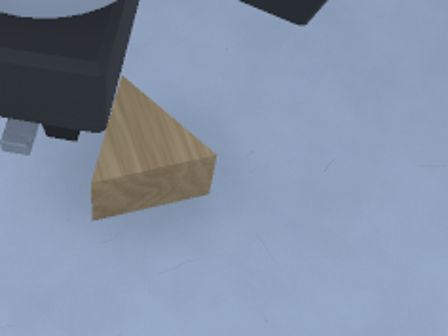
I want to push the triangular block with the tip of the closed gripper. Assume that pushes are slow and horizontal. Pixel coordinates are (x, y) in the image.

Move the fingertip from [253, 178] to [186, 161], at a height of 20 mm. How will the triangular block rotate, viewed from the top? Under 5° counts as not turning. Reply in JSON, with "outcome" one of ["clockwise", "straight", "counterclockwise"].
{"outcome": "straight"}
